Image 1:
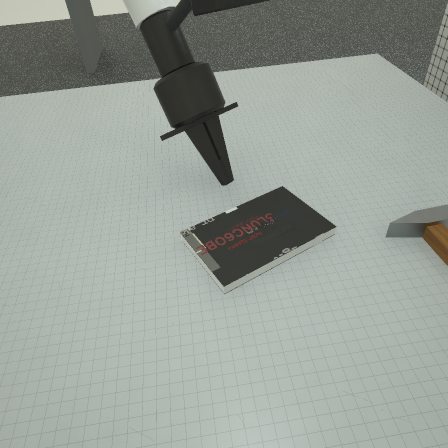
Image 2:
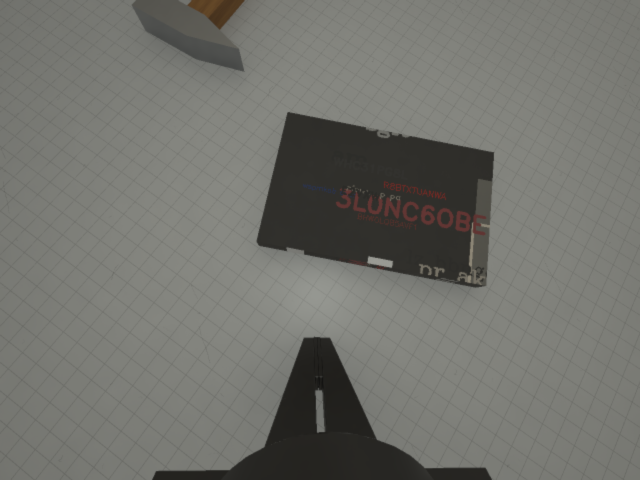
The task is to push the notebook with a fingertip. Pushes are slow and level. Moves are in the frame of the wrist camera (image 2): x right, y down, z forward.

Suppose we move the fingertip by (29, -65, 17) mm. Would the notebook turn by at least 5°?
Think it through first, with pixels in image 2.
The push goes from (316, 342) to (363, 231).
In image 2, it goes mostly up.
The center of mass is at (379, 197).
The push's line passes through the center of mass.
Pushing up, through the center of mass, slides it with almost no turn.
Answer: No
